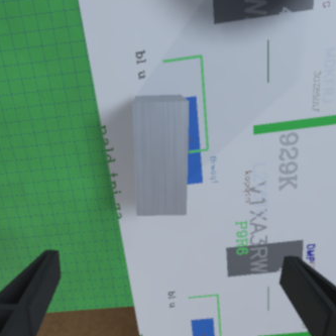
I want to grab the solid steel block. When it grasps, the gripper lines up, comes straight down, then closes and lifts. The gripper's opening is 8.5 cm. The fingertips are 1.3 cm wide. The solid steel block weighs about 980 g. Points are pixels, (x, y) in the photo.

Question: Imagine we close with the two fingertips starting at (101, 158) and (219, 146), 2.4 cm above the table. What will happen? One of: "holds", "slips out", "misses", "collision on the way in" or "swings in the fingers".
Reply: holds
